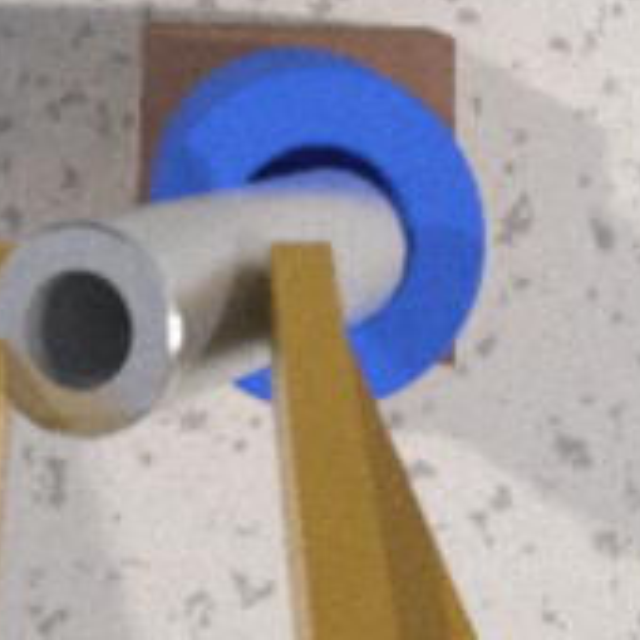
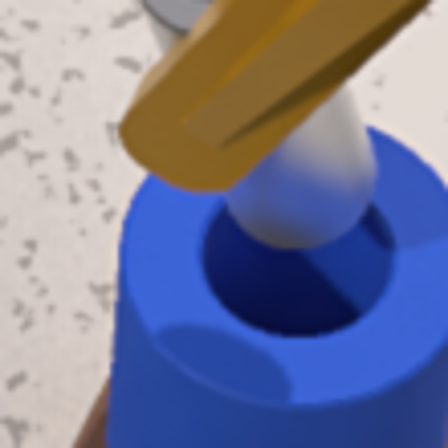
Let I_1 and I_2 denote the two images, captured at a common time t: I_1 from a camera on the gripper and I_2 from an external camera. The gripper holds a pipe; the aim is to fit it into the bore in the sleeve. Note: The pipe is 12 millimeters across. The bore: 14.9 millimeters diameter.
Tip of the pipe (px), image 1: (330, 248)
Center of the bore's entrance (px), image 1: (319, 236)
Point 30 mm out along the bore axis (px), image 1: (351, 294)
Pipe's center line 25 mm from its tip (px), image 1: (234, 279)
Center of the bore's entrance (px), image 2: (296, 254)
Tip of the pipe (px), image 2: (298, 174)
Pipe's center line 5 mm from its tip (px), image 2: (291, 155)
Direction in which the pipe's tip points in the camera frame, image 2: [0.16, 0.18, 0.97]
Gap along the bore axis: 11.1 mm
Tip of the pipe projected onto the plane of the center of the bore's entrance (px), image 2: (290, 252)
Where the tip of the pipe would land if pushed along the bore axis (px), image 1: (319, 229)
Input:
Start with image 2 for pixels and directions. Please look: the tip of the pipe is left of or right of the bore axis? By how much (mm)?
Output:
0.5 mm left
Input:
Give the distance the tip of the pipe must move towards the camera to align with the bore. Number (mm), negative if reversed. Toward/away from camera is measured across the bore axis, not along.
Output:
0.2
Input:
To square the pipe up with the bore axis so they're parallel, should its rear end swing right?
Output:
Yes
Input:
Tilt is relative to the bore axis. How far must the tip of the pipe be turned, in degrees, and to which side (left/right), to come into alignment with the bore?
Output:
8 degrees, left
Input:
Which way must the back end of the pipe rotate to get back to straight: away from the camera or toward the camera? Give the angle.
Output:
Away from the camera, 18°
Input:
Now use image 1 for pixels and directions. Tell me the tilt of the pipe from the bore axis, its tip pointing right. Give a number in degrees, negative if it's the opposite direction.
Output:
20
